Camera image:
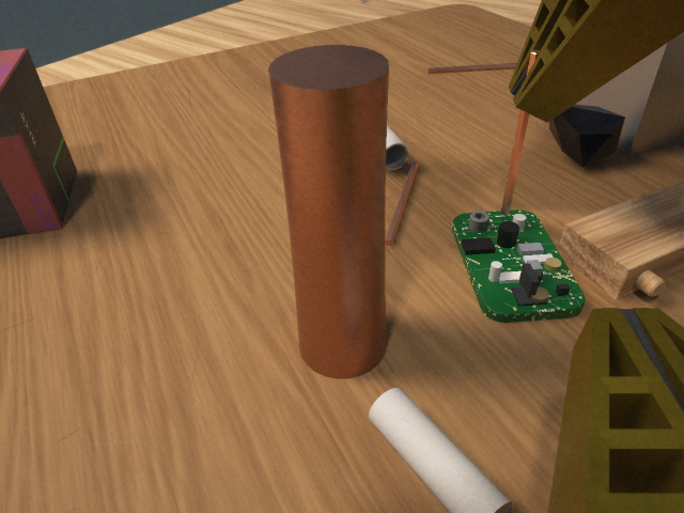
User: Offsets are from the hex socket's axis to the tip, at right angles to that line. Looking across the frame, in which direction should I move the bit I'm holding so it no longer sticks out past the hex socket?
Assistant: To the left.
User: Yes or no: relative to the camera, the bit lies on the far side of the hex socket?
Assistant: Yes
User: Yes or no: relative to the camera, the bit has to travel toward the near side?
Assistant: Yes
